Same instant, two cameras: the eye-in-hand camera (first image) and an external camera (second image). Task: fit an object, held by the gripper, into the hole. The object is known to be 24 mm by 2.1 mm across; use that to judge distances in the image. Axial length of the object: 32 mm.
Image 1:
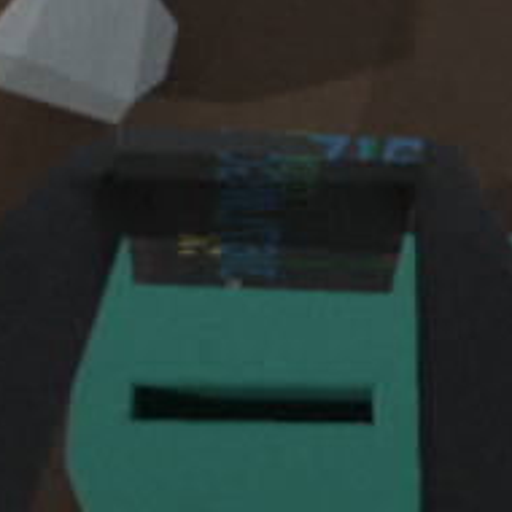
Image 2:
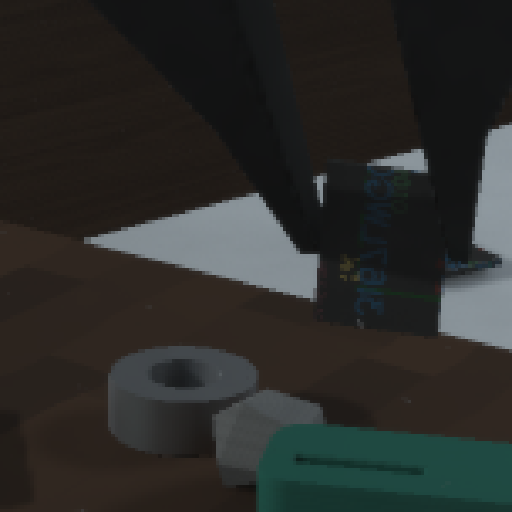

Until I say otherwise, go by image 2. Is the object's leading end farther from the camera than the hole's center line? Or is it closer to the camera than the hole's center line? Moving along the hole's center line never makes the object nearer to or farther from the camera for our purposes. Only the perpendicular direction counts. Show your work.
Image 2: lower end at (375, 327), hole at (359, 463)
Image 1: lower end at (262, 278), hole at (253, 402)
Let g be the gap along the axis, d the offset away from image 2's camera, and s the offset to the right in image 2
s ≈ 2.1 mm
In image 2 it looks 26.0 mm out along the axis: 0.91 g + 0.4 d = 26.0
In image 1 it looks 10.1 mm out along the axis: 0.25 g + 0.97 d - 0.03 s = 10.1
Solving: g = 27.0 mm, d = 3.5 mm
Final answer: Farther
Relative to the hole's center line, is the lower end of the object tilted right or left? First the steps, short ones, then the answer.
Lower end at (375, 327)
30 mm back along its center line: (389, 178)
If it were straight, that would be at (382, 177)
The difference has a component of 7.0 px right
At about 5.35 px/mm, that's 7.0 / 5.35 = 1.3 mm
Its tail end leans asin(1.3 / 30) = 2° that way, so its lower end points left
Final answer: Left
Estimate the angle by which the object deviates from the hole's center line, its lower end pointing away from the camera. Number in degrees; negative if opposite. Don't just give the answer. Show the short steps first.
If it were straight, the object would be seen about 69° from end-on
It's seen about 68° from end-on
Its tail end leans 69 - 68 = 1° closer to the camera, so its lower end points farther from the camera
Final answer: 1
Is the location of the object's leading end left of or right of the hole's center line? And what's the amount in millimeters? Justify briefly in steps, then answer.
Lower end at (375, 327), hole at (359, 463)
Gap along the axis ≈ 26.8 mm
Pushed straight in, it lands at (370, 456)
Its miss has a component of 11.0 px right
Scale that way ≈ 5.15 px/mm
Offset = 11.0 / 5.15 = 2.1 mm
Final answer: Right, 2.1 mm
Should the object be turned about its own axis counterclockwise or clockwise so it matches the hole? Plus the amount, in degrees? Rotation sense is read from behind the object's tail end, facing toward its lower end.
0°
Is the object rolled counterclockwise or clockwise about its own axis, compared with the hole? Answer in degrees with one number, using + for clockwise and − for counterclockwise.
0
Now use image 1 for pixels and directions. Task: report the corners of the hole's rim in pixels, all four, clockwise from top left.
(133, 383), (374, 386), (374, 422), (130, 418)
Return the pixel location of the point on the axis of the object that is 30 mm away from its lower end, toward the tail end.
(269, 154)
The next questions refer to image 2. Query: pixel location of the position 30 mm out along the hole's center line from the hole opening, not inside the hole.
(364, 318)
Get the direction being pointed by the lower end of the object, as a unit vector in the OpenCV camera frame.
[-0.09, 0.91, 0.41]
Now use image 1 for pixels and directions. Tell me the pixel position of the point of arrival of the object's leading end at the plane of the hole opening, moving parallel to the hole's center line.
(269, 362)
